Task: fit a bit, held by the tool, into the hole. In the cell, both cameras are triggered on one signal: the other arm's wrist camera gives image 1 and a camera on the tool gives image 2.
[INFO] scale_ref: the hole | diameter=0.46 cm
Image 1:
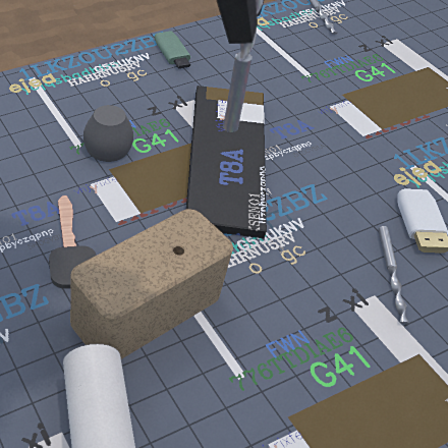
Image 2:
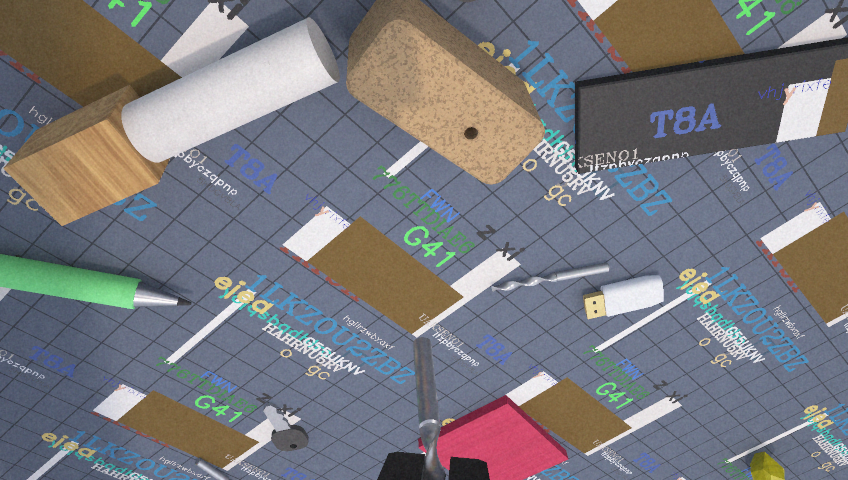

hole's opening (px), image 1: [178, 249]
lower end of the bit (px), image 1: [230, 128]
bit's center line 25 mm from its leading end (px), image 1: [244, 53]
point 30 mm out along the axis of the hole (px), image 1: [189, 197]
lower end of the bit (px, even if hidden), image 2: [421, 342]
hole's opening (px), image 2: [471, 134]
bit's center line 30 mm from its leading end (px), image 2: [432, 452]
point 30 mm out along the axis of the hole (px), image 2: [484, 184]
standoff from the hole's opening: 82 mm
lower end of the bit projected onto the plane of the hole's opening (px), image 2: [406, 160]
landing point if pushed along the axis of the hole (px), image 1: [190, 297]

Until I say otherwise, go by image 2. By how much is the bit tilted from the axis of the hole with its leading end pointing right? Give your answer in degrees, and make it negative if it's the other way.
-1

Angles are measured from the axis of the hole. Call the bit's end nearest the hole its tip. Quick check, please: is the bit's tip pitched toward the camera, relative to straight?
No

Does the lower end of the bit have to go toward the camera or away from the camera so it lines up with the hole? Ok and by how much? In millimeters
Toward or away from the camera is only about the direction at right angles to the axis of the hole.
toward, 6 mm

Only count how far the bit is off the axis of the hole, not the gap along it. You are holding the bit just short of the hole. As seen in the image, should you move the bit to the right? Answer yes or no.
Yes

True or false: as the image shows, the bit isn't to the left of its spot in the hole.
False

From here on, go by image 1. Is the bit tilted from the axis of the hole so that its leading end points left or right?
right

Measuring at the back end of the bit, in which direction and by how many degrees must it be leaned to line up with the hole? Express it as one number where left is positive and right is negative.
-2°

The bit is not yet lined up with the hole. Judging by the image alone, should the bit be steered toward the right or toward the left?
Toward the left

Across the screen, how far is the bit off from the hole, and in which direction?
8 mm to the right

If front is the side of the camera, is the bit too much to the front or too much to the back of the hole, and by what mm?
Too much to the front, 22 mm.

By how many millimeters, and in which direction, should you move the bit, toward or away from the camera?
22 mm away from the camera
